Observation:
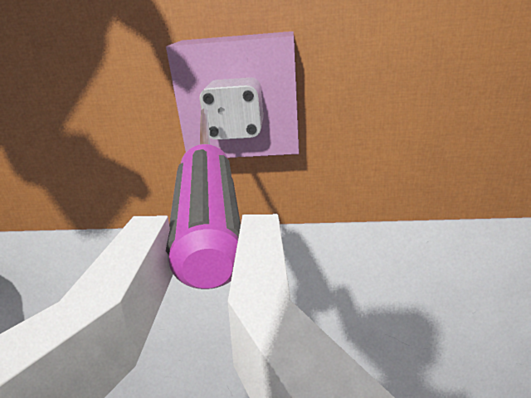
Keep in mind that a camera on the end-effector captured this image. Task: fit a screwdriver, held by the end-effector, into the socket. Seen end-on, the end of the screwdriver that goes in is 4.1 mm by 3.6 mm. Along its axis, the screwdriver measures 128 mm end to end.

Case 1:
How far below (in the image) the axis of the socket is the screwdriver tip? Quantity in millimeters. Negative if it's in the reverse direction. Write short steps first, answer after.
Leading end at (204, 111), socket at (221, 111)
Gap along the axis ≈ 22.1 mm
Pushed straight in, it lands at (212, 101)
Its miss has a component of 9.2 px toward the top of the picture
Scale that way ≈ 1.72 px/mm
Offset = 9.2 / 1.72 = 5.3 mm
=> -5.3
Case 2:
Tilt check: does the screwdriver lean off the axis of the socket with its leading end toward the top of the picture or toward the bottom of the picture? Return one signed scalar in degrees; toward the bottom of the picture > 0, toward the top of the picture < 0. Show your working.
Leading end at (204, 111)
50 mm back along its center line: (204, 145)
If it were straight, that would be at (179, 144)
The difference has a component of 1.0 px toward the bottom of the picture
At about 2.35 px/mm, that's 1.0 / 2.35 = 0.4 mm
Its tail end leans asin(0.4 / 50) = 0° that way
=> 0
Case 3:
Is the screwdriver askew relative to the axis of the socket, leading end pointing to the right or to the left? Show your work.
Leading end at (204, 111)
50 mm back along its center line: (204, 145)
If it were straight, that would be at (179, 144)
The difference has a component of 25.1 px to the right
At about 2.45 px/mm, that's 25.1 / 2.45 = 10.2 mm
Its tail end leans asin(10.2 / 50) = 12° that way, so its leading end points to the left
=> left
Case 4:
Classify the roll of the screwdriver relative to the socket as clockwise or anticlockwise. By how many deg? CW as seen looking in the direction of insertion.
Unclear from this view: somewhere between 13° clockwise and 21° anticlockwise. I'd look again from closer, or from another side.
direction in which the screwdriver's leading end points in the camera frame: [-0.15, -0.46, 0.88]
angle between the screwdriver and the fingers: 11°
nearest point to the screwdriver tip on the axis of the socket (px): (214, 122)
